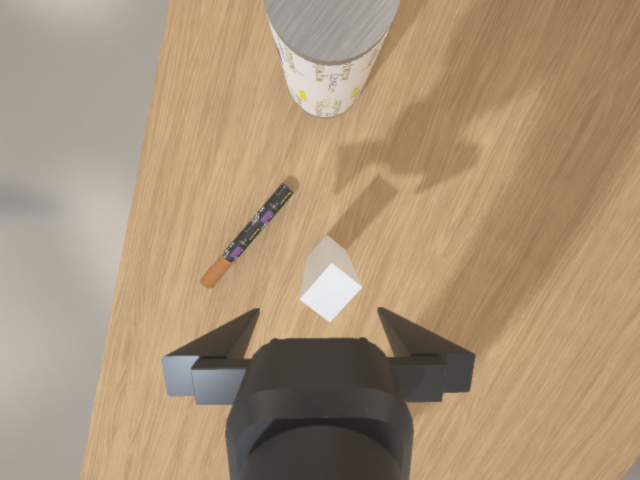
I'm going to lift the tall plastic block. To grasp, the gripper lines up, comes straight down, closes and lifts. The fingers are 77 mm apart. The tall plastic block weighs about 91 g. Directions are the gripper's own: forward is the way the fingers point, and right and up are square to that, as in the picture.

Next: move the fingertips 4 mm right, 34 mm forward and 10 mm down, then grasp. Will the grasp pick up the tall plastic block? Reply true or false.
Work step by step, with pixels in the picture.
Open fingertips: (275, 300) and (371, 299)
Their height above the table: 81 mm
Way in: clear.
The fingers overlap it by 20 mm from their tips.
They meet a corner or a slope.
That's too steep for friction to hold.
Answer: false

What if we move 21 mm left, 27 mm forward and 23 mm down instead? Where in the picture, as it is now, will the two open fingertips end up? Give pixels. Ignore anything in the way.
(243, 320) and (340, 319)

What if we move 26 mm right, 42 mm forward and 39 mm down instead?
(304, 326) and (393, 325)
